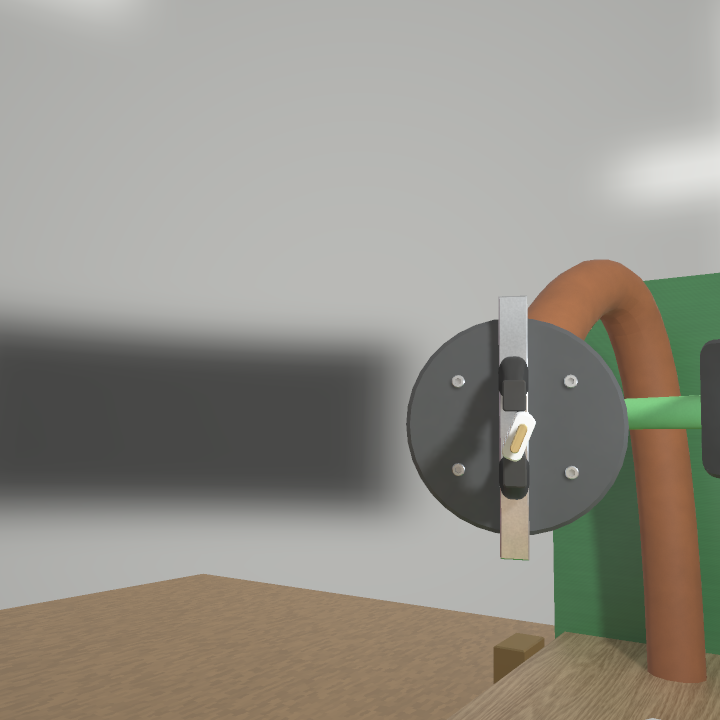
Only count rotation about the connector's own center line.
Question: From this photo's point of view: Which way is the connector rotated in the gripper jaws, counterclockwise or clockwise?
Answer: Clockwise
